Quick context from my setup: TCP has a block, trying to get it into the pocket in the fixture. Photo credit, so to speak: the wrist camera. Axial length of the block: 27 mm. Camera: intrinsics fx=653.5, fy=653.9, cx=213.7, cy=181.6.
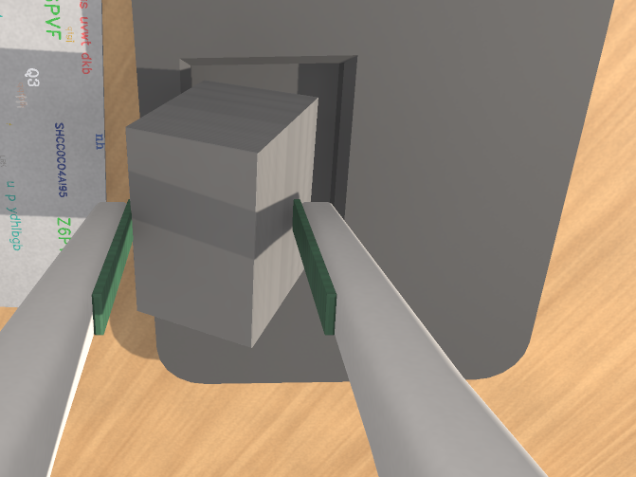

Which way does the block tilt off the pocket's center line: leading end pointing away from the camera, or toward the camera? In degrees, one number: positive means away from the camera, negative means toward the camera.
4.9
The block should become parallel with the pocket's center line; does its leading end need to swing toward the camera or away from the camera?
toward
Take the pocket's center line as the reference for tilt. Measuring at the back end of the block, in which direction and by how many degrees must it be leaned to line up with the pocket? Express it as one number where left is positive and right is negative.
-26.1°
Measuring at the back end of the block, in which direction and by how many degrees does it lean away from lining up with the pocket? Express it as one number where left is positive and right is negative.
+26.1°
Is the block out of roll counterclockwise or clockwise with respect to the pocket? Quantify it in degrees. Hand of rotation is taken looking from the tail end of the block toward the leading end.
clockwise, 1.0 deg
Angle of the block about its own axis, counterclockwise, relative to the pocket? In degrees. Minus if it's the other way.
-1.0
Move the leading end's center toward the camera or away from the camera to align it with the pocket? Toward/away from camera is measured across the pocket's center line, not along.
away
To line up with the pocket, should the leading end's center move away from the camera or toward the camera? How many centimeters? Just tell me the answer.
away, 0.13 cm
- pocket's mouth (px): (266, 168)
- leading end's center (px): (256, 175)
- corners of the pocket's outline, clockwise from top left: (190, 68), (346, 65), (332, 255), (197, 258)
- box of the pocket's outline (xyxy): [190, 65, 346, 258]
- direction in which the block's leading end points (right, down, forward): [0.44, -0.40, 0.80]
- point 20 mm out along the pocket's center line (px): (274, 217)
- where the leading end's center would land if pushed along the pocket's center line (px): (255, 164)
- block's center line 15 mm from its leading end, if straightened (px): (261, 212)
